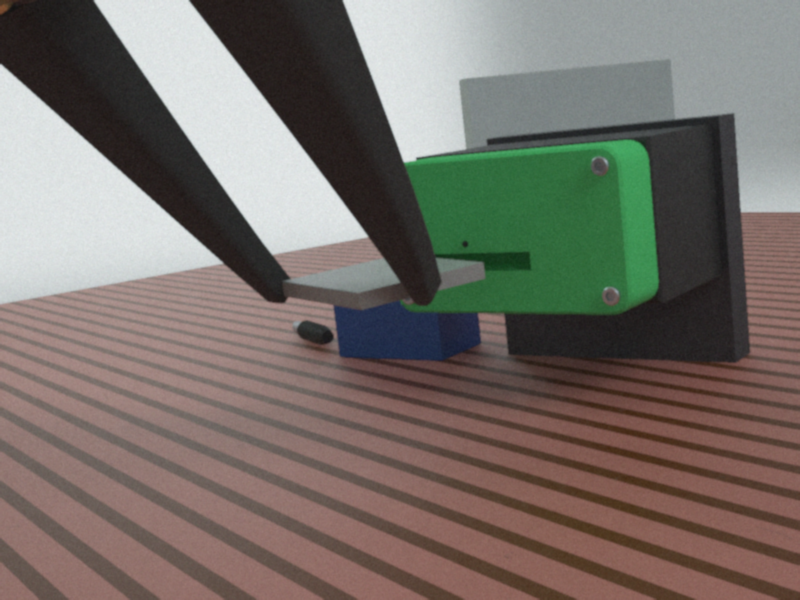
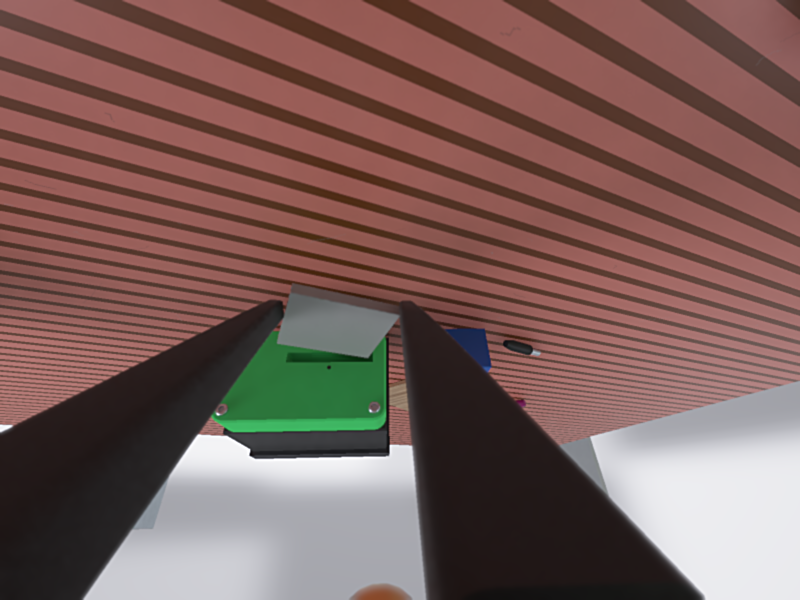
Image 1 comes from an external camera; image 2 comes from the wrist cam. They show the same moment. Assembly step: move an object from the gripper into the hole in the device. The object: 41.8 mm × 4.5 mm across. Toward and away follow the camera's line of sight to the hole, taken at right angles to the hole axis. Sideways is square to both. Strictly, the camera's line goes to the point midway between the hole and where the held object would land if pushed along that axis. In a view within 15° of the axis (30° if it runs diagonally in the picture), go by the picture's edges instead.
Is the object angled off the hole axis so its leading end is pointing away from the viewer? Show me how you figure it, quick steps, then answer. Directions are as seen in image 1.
If it were straight, the object would be seen about 36° from end-on
It's seen about 56° from end-on
Its tail end leans 56 - 36 = 20° away from the viewer, so its leading end points toward the viewer
=> no

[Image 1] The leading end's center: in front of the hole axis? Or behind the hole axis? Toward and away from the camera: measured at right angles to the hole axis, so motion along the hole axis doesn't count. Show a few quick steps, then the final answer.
Image 1: leading end at (440, 265), hole at (467, 262)
Image 2: leading end at (324, 346), hole at (330, 357)
Let g be the gap along the axis, d the offset away from image 1's camera, and s the offset downward in image 1
s ≈ -1.4 mm
In image 1 it looks 7.8 mm out along the axis: 0.56 g + 0.83 d = 7.8
In image 2 it looks -0.9 mm across the axis (right is positive): 0.99 d + 0.12 s = -0.9
Solving: g = 15.0 mm, d = -0.7 mm
=> in front
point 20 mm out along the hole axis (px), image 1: (429, 274)
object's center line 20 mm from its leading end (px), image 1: (381, 279)
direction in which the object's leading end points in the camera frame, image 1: [0.83, -0.21, 0.52]
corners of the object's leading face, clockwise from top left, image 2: (278, 334), (368, 349), (367, 357), (276, 343)
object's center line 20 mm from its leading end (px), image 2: (335, 325)
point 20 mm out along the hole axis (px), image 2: (324, 338)
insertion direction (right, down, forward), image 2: [-0.04, 0.55, 0.83]
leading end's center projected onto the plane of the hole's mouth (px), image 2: (329, 359)
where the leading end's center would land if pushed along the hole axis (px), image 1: (468, 257)

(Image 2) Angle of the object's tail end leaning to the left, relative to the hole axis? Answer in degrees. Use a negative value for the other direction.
-20
